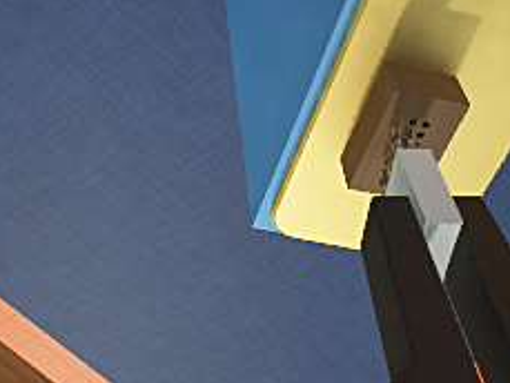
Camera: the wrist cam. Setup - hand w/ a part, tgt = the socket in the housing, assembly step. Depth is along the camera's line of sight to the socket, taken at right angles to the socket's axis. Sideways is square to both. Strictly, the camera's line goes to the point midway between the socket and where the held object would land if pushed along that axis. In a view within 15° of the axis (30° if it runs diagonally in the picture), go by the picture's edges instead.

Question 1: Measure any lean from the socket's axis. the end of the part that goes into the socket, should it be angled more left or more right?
right

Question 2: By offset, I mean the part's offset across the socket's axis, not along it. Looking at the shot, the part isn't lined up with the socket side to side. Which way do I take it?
Right

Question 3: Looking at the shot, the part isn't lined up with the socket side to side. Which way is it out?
Left

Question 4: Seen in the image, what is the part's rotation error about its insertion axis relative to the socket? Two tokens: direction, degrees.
anticlockwise 12

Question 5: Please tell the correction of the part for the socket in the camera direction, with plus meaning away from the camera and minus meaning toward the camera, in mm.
+1.9 mm
